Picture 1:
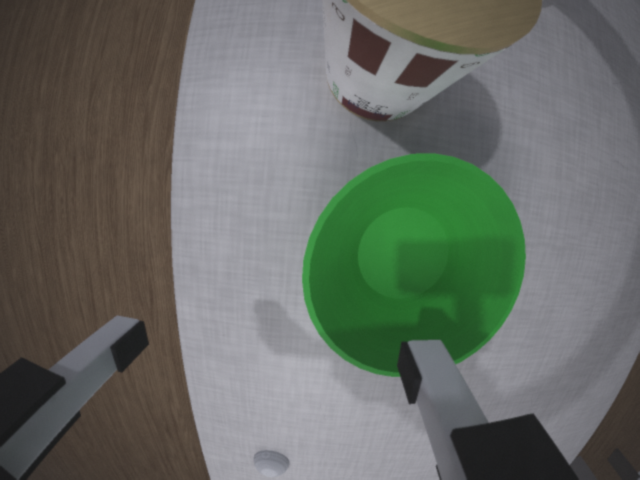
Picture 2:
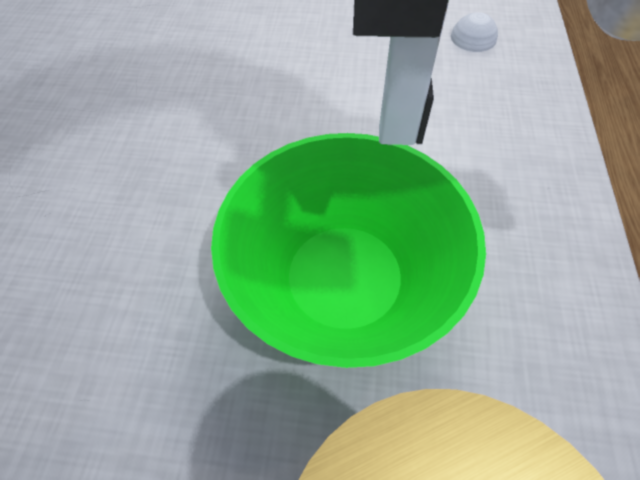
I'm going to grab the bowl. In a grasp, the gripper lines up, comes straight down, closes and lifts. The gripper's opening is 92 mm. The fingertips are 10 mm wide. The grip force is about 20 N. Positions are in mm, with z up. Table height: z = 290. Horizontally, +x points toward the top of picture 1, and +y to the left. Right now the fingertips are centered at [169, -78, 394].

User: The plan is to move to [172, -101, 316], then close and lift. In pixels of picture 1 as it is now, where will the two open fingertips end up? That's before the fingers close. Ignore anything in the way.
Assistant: [252, 266] and [411, 272]

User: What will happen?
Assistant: It swings in the fingers, since they grip too far from its center of mass.

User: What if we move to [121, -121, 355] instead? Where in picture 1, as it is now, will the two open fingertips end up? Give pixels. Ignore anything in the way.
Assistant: [280, 381] and [450, 381]

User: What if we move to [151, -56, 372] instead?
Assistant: [142, 338] and [333, 360]

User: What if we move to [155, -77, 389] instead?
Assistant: [160, 356] and [390, 376]

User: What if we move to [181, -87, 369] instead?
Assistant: [188, 283] and [411, 294]

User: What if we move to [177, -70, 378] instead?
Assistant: [147, 297] and [370, 314]

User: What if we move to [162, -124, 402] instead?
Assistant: [261, 377] and [518, 370]

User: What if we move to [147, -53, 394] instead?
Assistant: [116, 368] and [325, 401]
